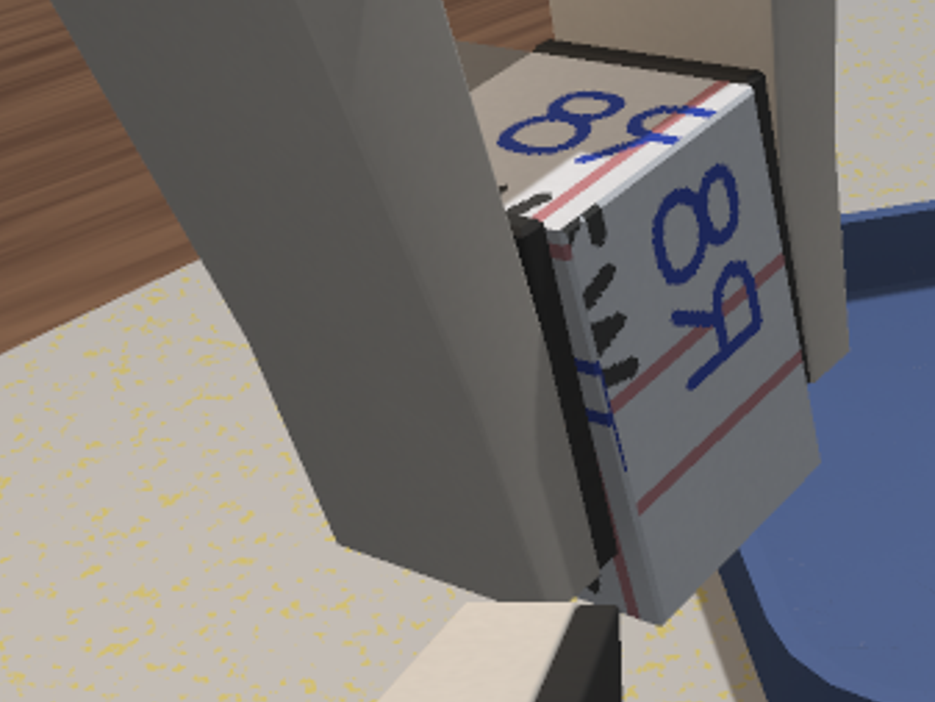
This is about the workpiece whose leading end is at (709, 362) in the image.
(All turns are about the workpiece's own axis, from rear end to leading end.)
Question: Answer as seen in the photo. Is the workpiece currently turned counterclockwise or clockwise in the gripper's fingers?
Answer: Counterclockwise
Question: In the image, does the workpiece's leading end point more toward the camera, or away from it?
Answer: Toward
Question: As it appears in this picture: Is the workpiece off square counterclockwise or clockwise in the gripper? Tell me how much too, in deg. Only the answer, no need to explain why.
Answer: Counterclockwise, 2°
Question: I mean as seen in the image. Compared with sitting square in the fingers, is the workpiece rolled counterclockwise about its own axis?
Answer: Yes
